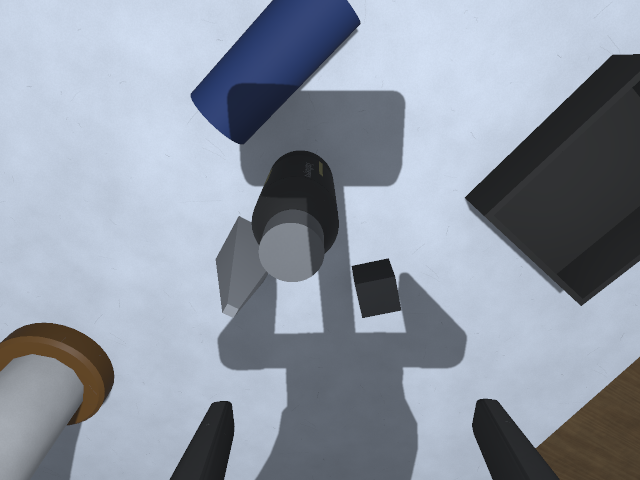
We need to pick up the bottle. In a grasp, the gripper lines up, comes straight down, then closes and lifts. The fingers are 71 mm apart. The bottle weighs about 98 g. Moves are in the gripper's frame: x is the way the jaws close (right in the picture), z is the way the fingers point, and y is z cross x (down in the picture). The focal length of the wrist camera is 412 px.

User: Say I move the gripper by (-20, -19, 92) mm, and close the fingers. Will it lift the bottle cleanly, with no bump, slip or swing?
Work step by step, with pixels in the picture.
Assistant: Open fingertips: (223, 236) and (371, 234)
Their height above the table: 86 mm
Way in: clear.
The fingers overlap it by 24 mm from their tips.
Width at the pads: 33 mm
Once gripped, the pads press on it about 30° from head-on.
Weight: about 98 g
Center of mass: (297, 206), 2 mm horizontally from the middle of where it's gripped
The pads can hold that.
Answer: Yes

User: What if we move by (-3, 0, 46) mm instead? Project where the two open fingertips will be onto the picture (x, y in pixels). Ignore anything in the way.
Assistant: (248, 323) and (426, 322)

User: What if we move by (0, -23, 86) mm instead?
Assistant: (263, 231) and (416, 230)

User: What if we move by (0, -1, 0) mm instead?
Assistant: (233, 412) and (474, 410)
